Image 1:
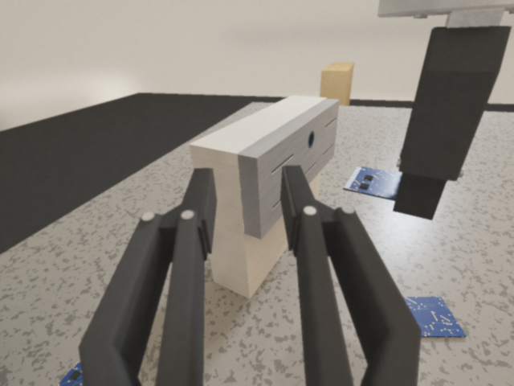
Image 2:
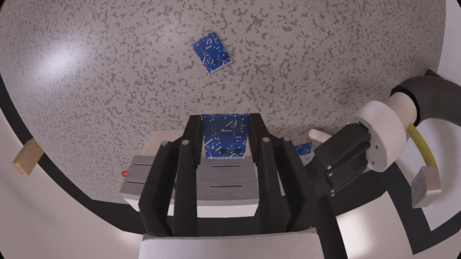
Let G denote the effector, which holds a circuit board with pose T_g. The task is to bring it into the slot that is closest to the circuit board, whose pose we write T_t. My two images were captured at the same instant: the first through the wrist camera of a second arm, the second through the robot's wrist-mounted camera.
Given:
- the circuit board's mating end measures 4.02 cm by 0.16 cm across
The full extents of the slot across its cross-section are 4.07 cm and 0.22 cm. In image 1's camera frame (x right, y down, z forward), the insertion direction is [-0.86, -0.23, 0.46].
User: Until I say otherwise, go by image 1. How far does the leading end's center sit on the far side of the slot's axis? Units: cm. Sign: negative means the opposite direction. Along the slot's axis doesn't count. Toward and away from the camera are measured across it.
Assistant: 0.10

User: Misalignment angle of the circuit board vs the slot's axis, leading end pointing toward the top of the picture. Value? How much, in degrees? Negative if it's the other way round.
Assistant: 0

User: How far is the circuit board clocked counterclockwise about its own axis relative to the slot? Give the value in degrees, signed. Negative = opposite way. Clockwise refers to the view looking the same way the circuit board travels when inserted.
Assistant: 0

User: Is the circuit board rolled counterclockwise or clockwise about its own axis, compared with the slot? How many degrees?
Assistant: 0°

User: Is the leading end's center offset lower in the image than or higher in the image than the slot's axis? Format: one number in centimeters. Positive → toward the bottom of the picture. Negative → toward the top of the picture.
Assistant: 0.04

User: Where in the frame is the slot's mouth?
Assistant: [283, 163]

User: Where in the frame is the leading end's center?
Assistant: [350, 176]

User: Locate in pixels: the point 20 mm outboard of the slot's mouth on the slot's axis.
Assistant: [305, 167]

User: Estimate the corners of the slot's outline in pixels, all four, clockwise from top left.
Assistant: [272, 171], [293, 153], [293, 155], [272, 174]

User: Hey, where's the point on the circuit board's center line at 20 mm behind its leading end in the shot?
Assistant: [378, 182]

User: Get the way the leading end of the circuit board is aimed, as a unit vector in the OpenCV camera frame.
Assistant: [-0.86, -0.23, 0.46]

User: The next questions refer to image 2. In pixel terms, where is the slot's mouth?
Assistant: [226, 186]

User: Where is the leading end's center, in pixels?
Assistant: [225, 158]

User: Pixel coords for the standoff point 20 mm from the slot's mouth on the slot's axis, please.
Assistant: [226, 177]

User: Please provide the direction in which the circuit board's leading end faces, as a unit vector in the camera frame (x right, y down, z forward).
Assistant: [-0.02, 0.77, 0.63]

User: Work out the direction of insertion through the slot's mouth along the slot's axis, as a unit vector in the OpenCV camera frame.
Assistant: [-0.02, 0.77, 0.63]

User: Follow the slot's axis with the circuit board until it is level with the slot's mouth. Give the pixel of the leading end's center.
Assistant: [225, 185]

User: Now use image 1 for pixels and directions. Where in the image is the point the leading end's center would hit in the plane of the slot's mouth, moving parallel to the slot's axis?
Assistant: [283, 163]
